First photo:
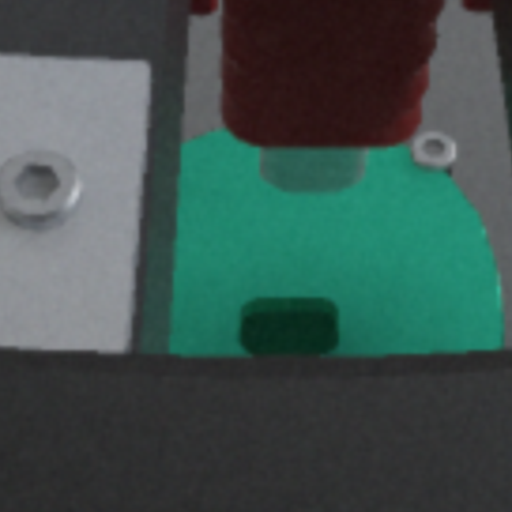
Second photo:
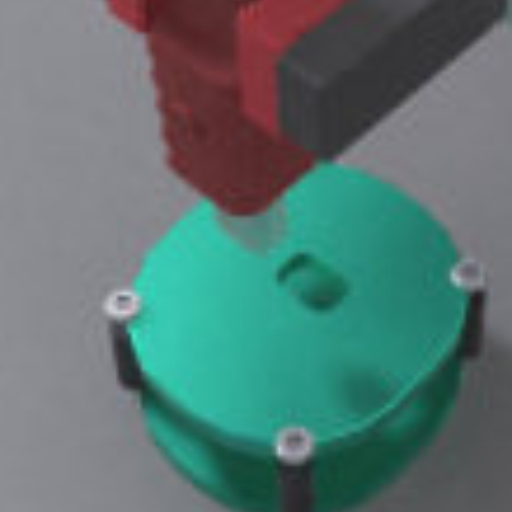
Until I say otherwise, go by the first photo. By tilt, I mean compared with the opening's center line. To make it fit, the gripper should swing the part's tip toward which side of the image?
Right
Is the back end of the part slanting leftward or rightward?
It slants rightward.
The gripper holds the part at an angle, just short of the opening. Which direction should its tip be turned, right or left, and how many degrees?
Right, 1.9 degrees
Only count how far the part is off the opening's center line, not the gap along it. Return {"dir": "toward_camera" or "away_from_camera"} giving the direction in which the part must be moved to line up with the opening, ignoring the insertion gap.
{"dir": "toward_camera"}
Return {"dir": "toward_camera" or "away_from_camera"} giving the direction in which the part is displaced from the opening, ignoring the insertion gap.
{"dir": "away_from_camera"}
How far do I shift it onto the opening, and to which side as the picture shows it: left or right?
2 mm to the left
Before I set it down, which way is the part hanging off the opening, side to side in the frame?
Right
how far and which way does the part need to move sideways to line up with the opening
2 mm left
